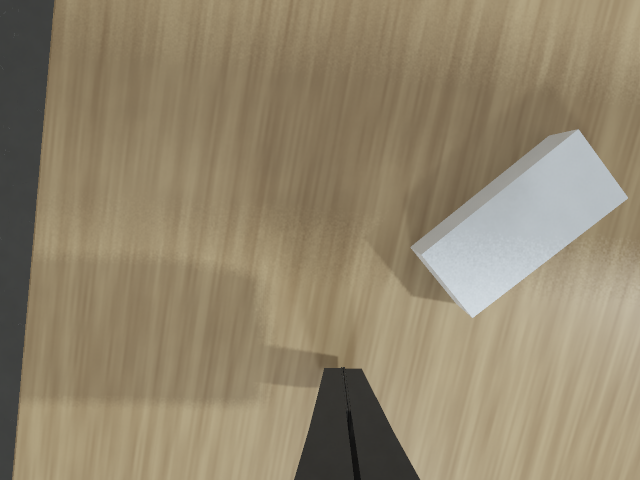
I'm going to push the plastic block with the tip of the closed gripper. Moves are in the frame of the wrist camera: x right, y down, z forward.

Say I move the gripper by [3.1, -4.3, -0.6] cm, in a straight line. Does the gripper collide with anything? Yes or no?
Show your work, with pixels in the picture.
Path of the gripper's tip: [342, 383] to [426, 273]
Height above the table: 0.7 cm to 0.7 cm
After 4.4 cm, a finger hits the plastic block at [443, 281].
Answer: Yes

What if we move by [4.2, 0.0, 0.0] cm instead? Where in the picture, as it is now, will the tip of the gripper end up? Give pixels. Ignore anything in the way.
[450, 383]
